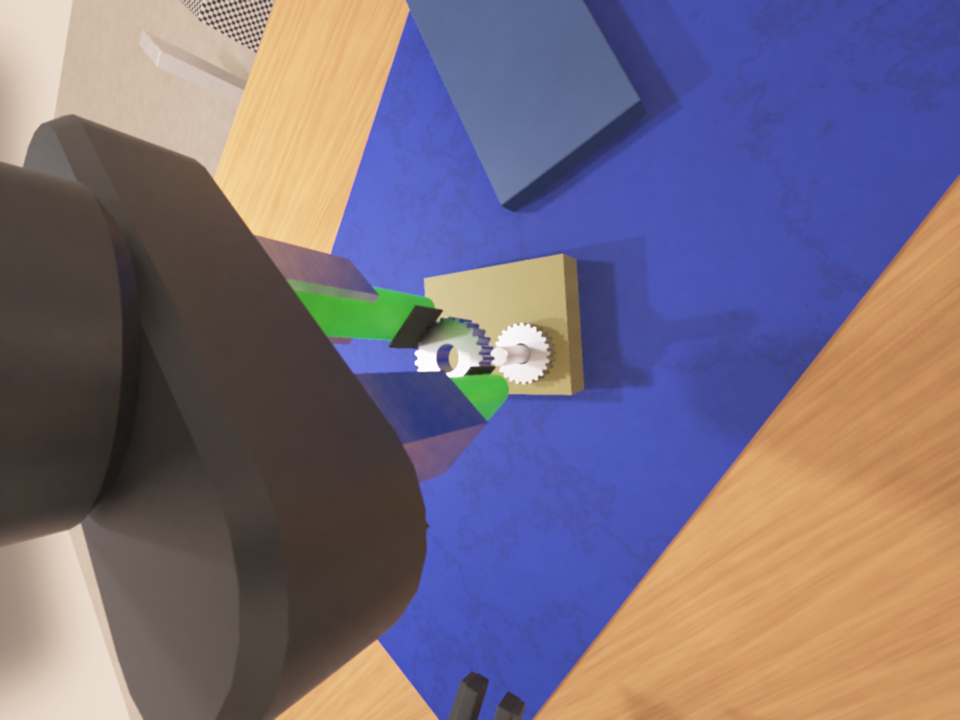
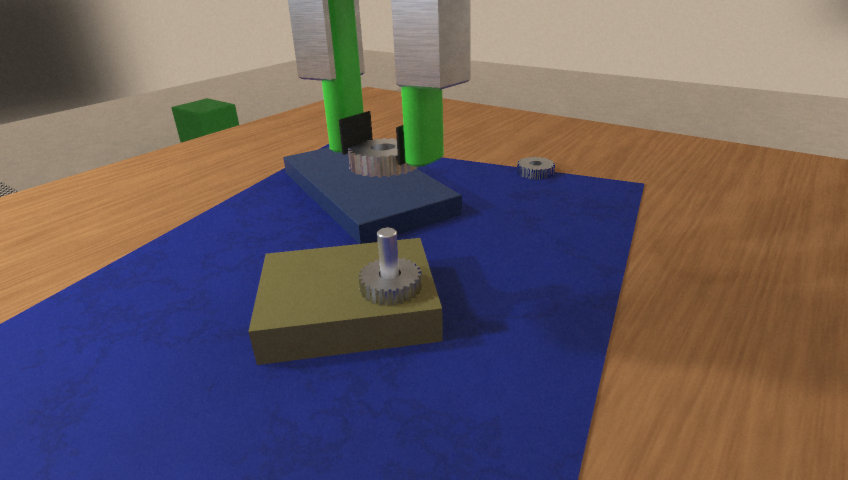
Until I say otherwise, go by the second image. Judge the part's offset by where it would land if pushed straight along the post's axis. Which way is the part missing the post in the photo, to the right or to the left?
It's missing it to the right.
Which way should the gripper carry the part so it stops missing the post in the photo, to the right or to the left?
It should carry it to the left.
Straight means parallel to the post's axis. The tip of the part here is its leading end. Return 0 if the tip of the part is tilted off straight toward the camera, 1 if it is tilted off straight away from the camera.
0
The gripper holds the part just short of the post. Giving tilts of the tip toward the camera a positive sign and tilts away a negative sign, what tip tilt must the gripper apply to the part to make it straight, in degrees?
-4°
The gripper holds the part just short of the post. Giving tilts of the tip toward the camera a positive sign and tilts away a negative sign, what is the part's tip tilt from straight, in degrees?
+4°
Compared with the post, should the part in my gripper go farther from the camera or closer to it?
It should go closer to the camera.
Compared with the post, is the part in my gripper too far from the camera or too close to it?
It's too far from the camera.
